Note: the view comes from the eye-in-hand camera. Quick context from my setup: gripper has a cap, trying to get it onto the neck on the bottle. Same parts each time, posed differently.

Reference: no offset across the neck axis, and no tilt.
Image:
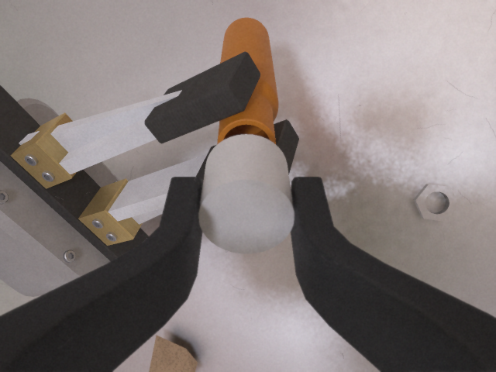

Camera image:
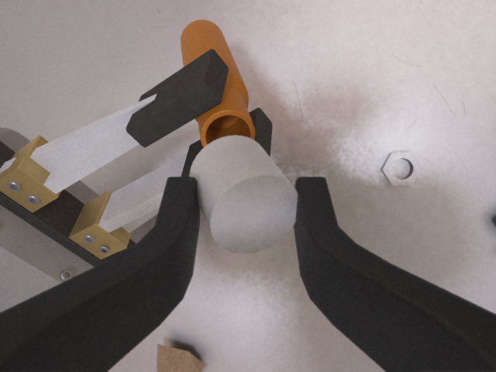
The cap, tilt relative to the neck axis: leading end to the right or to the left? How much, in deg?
Left, 10°
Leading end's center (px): [229, 172]
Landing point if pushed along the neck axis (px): [220, 134]
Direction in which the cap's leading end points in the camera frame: [-0.33, -0.53, 0.78]
